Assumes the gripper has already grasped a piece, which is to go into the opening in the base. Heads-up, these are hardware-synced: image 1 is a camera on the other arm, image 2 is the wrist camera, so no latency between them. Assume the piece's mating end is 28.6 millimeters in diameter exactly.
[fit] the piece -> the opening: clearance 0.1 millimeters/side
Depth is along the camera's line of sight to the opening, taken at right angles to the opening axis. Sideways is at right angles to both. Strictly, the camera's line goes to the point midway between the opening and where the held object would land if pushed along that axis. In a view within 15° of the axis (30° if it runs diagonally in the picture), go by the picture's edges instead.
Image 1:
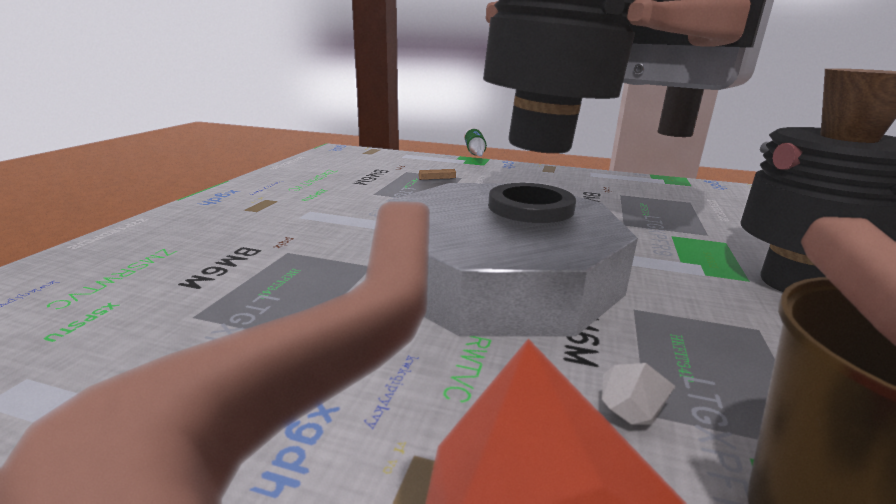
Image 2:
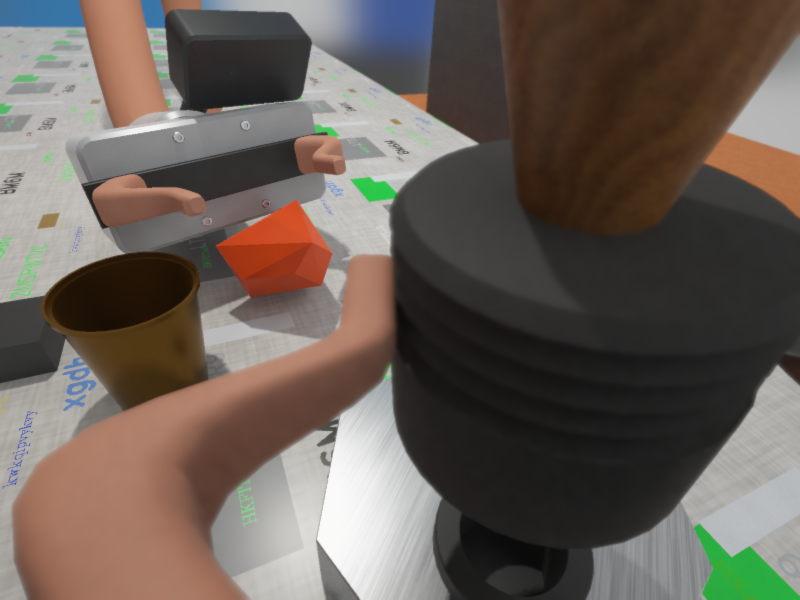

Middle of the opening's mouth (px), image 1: [532, 194]
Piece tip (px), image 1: [539, 145]
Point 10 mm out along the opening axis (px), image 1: [534, 174]
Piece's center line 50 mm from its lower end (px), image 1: [561, 23]
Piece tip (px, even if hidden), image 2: [515, 465]
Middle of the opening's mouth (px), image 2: [512, 535]
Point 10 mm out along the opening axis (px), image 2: [521, 517]
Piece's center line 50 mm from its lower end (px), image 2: [558, 307]
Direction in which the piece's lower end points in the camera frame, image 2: [0.02, 0.78, 0.63]
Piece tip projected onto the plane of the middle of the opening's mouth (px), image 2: [496, 516]
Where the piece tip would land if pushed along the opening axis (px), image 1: [533, 198]
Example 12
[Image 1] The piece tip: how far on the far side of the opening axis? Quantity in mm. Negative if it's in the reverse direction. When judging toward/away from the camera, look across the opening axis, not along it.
-6.1
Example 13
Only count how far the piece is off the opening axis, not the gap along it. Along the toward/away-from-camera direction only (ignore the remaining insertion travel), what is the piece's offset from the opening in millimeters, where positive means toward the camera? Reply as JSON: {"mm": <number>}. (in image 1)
{"mm": 6.1}
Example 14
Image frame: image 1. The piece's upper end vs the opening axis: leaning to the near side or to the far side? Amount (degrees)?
Near side, 1 degree
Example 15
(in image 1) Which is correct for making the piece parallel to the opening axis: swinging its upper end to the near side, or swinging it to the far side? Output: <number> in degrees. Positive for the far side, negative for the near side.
1
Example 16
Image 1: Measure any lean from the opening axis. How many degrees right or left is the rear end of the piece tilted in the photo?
4° right.
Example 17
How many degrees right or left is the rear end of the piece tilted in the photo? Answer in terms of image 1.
4° right.
